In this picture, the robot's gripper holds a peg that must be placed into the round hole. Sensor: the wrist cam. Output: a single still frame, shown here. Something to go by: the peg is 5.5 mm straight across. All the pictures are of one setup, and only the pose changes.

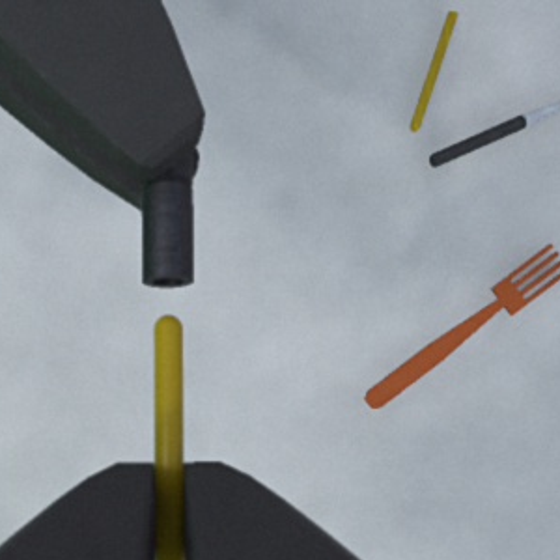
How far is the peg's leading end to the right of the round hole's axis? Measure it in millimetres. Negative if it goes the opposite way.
0.0
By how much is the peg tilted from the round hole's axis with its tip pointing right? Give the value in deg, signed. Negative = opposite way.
0
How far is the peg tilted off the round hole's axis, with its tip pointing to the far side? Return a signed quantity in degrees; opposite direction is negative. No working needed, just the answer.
0

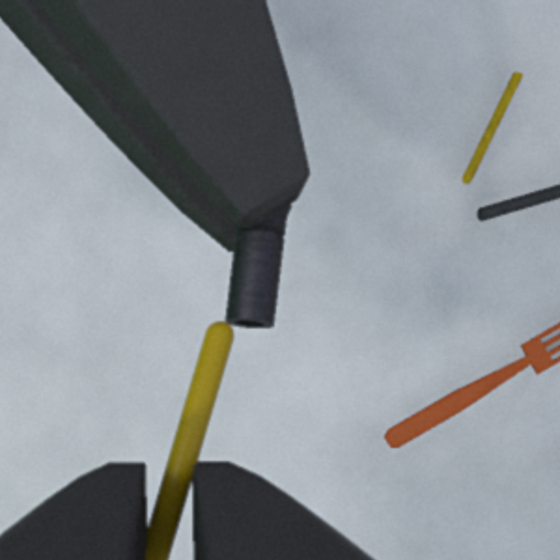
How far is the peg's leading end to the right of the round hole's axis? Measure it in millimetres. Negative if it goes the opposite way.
-4.8
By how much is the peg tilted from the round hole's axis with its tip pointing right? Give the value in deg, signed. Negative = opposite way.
10
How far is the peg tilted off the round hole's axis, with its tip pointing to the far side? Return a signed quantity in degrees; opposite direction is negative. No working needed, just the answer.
1

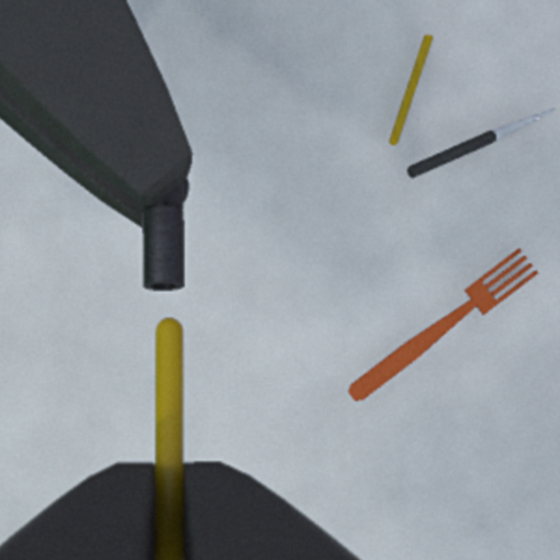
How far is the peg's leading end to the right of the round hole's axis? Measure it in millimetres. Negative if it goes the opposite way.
1.1
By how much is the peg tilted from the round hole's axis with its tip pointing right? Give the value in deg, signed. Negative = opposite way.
0
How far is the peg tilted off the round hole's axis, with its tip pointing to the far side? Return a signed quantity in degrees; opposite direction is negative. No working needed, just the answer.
9

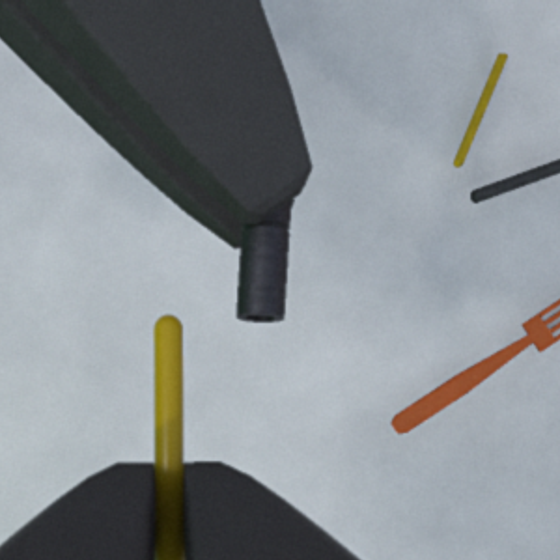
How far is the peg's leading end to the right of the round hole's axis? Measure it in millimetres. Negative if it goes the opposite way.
-17.4
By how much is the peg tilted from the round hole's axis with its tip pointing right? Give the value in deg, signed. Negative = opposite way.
-4
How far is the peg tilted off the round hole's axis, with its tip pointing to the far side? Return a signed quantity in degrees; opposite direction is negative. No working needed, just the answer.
0

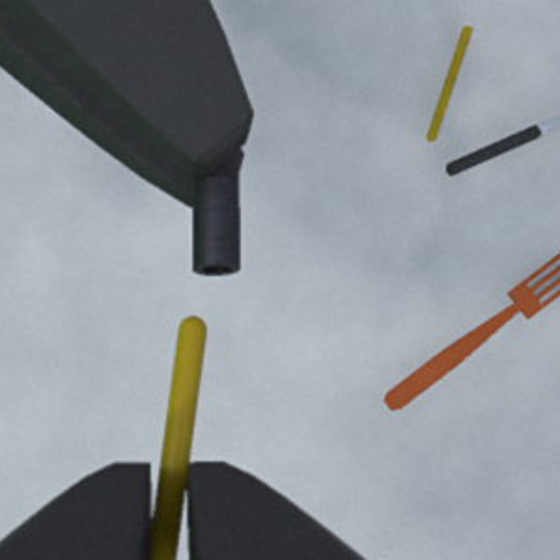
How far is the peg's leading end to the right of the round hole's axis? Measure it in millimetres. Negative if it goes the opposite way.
-4.2
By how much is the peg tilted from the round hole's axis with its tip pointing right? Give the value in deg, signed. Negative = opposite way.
8
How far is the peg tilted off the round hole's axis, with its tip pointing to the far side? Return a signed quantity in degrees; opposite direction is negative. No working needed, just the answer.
-1

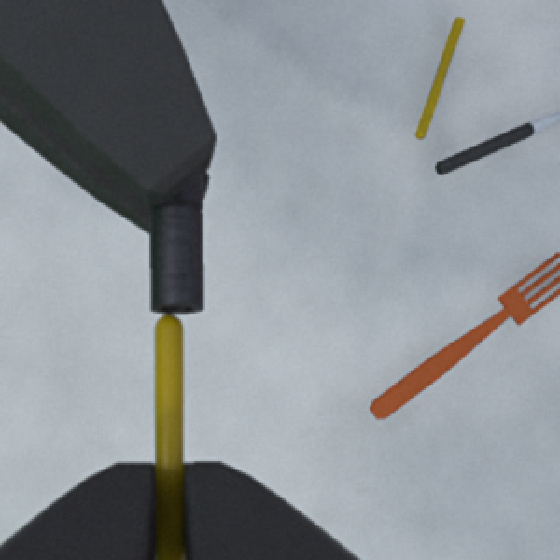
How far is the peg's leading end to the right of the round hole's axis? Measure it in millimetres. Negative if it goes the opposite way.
-1.5
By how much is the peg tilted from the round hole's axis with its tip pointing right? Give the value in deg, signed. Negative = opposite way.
0
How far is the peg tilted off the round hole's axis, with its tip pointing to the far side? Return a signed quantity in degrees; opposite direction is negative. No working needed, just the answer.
0

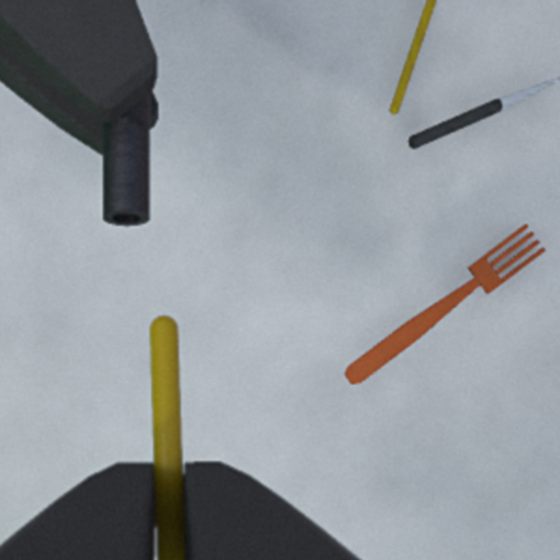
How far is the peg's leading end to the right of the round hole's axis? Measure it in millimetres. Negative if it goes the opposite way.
7.1
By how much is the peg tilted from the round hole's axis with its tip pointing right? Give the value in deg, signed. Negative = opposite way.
-2
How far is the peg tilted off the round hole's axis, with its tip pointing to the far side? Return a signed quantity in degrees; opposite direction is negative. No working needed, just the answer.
2

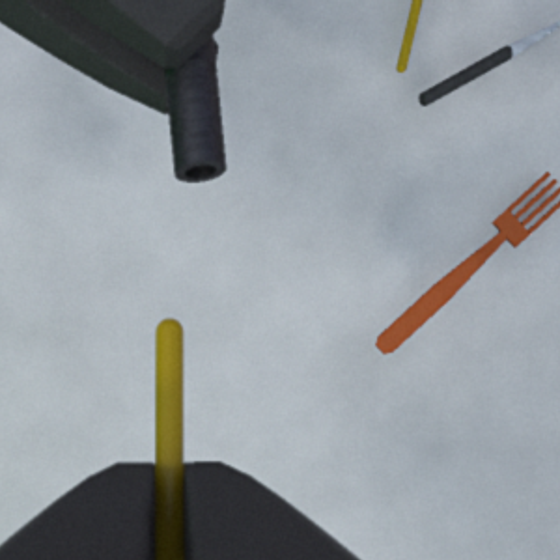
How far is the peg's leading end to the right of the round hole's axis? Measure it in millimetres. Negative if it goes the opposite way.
-8.4
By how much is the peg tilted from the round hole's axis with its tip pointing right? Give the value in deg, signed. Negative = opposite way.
5
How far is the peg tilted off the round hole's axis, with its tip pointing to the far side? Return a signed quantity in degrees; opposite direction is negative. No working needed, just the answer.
10
